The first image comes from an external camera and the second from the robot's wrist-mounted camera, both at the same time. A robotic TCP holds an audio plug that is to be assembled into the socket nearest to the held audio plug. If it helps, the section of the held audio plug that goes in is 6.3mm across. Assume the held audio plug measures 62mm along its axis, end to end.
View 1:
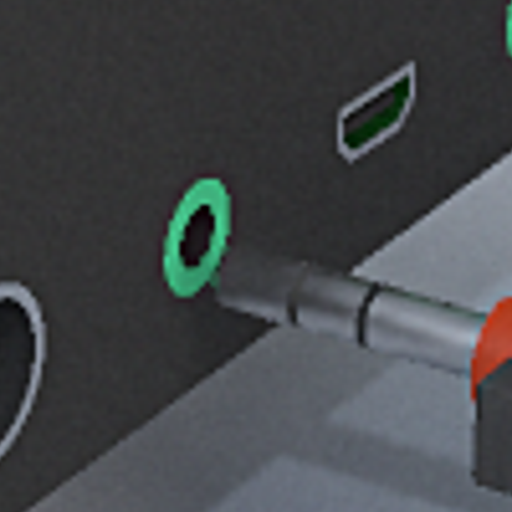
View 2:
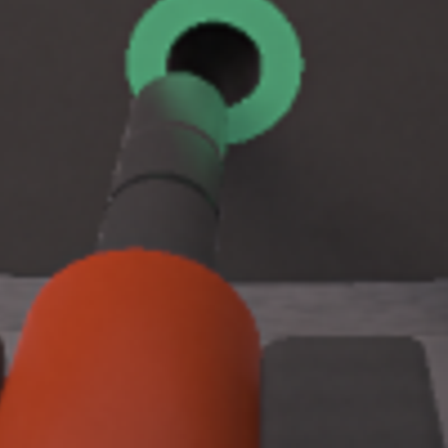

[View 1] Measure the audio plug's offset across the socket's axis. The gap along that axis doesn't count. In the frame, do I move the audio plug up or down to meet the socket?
up
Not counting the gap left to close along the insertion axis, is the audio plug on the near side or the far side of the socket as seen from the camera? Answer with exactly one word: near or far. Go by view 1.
near
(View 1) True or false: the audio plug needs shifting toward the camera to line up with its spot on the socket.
False
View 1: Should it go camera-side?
No.
